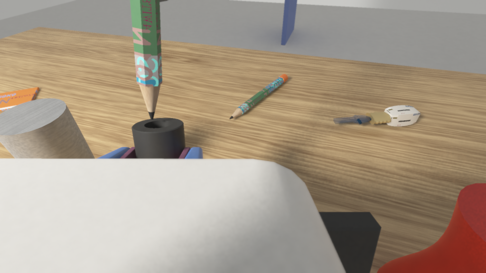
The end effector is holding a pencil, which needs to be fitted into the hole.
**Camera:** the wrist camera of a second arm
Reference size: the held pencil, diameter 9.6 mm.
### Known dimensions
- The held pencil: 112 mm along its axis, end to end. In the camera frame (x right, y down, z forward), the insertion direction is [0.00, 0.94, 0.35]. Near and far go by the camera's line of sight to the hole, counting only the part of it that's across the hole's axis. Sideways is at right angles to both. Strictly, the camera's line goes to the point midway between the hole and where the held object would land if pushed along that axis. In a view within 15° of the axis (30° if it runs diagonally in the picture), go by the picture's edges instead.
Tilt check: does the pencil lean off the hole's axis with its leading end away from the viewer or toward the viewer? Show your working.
If it were straight, the pencil would be seen about 75° from end-on
It's seen about 66° from end-on
Its back end leans 75 - 66 = 9° toward the viewer, so its leading end points away from the viewer
Answer: away
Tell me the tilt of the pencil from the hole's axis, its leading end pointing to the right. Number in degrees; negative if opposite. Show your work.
Leading end at (152, 119)
30 mm back along its center line: (147, 45)
If it were straight, that would be at (142, 44)
The difference has a component of 5.5 px to the right
At about 2.83 px/mm, that's 5.5 / 2.83 = 1.9 mm
Its back end leans asin(1.9 / 30) = 4° that way, so its leading end points to the left
Answer: -4
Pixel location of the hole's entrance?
(158, 124)
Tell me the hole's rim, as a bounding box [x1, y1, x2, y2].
[144, 120, 171, 128]
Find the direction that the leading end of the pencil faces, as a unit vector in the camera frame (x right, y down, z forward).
[-0.12, 0.88, 0.46]
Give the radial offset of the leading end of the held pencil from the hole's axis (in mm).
3.1
